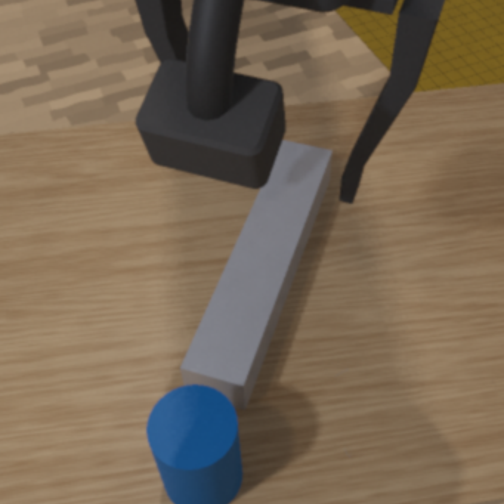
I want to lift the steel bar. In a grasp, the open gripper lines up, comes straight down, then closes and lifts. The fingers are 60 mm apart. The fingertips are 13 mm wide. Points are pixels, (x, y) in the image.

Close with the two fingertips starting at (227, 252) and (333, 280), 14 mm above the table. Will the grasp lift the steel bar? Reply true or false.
true
